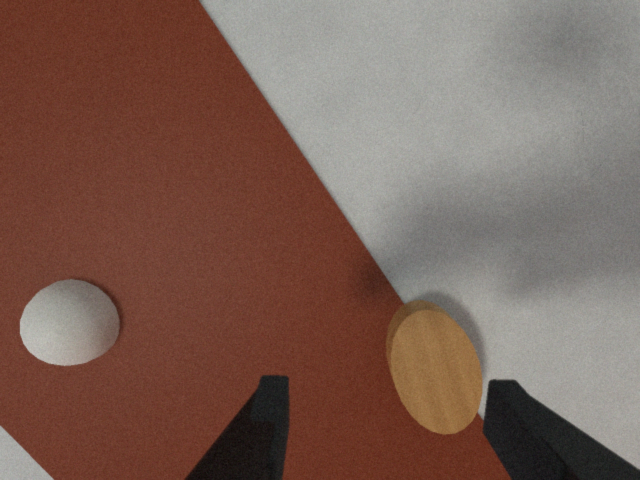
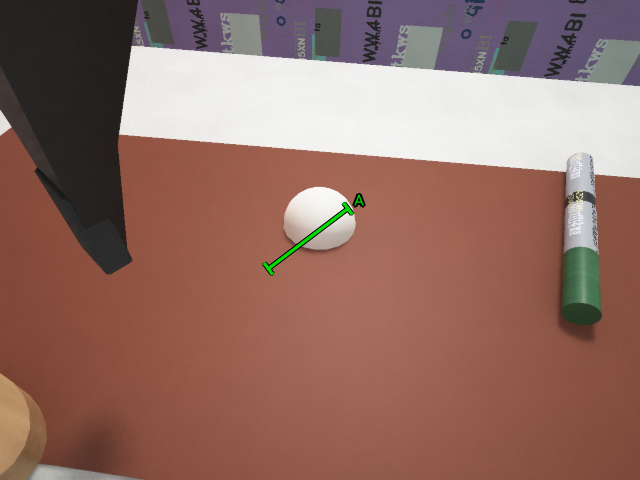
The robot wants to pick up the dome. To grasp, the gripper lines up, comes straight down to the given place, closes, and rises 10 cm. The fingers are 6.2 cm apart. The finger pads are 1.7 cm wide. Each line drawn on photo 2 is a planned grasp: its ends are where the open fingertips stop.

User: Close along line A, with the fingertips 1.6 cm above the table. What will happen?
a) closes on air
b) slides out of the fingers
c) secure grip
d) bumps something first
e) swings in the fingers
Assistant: d

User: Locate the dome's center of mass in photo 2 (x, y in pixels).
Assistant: (319, 213)
